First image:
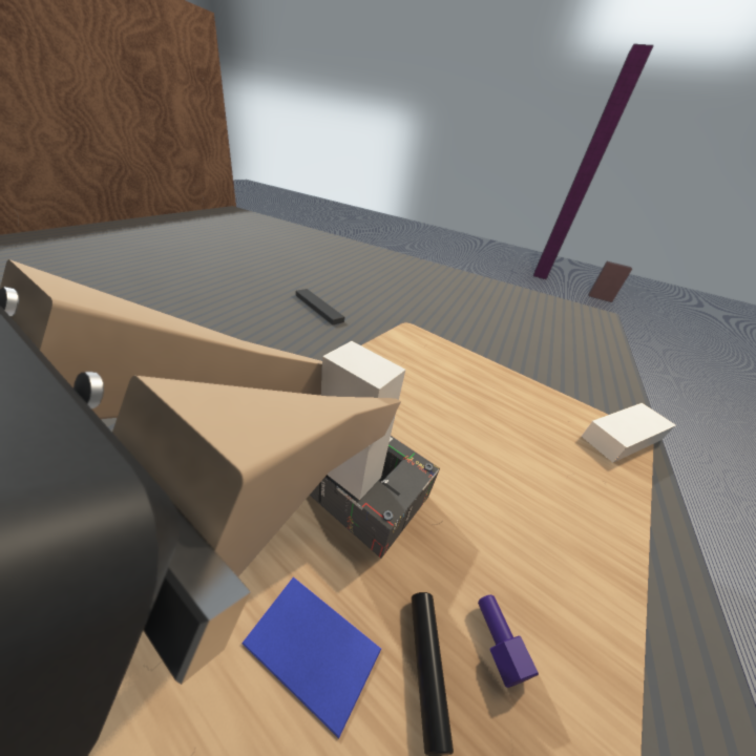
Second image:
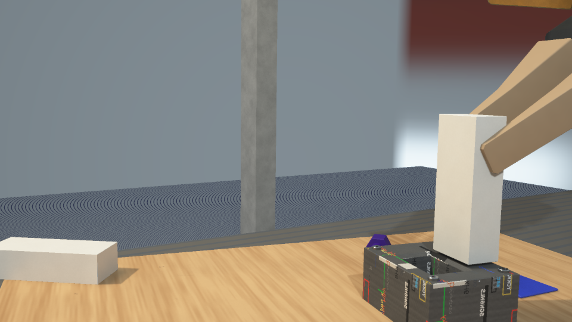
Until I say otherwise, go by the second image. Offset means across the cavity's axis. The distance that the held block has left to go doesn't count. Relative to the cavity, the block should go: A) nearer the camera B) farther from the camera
A
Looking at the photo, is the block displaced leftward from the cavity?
No
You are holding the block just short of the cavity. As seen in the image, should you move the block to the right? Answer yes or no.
No
